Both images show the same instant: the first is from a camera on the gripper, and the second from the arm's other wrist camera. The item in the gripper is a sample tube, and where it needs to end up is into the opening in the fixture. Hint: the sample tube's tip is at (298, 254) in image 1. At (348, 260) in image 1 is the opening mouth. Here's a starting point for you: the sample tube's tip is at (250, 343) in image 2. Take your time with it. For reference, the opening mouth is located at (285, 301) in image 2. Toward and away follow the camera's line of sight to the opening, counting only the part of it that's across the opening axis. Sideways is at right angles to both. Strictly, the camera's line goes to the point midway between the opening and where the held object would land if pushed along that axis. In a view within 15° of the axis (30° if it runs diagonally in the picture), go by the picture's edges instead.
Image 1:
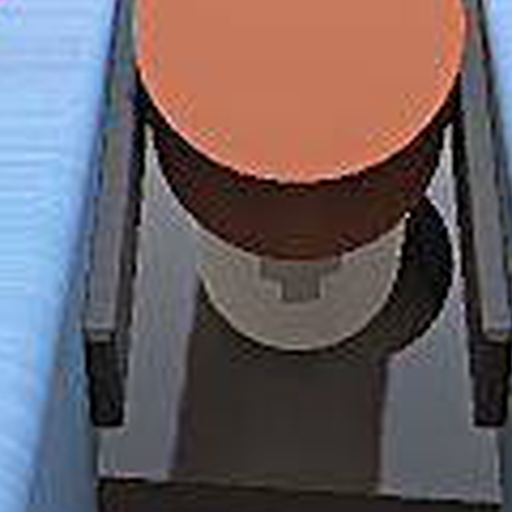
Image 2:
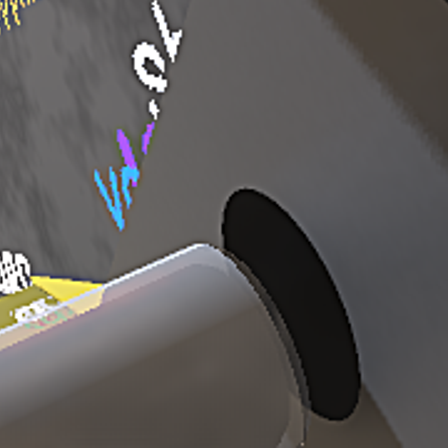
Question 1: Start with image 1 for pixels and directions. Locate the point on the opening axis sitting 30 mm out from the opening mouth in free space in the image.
(361, 116)
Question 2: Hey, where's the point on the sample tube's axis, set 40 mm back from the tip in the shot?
(298, 38)
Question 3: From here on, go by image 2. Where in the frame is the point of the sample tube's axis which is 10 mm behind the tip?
(121, 407)
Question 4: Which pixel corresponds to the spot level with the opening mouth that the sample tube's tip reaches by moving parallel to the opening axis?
(276, 331)
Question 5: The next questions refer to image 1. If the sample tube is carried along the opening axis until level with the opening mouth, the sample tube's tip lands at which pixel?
(298, 263)
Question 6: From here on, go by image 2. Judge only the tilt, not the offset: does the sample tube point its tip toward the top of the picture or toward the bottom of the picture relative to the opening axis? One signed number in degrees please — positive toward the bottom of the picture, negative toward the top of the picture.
0
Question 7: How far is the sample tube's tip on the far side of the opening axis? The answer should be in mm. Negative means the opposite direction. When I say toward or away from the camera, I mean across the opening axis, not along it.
3.3
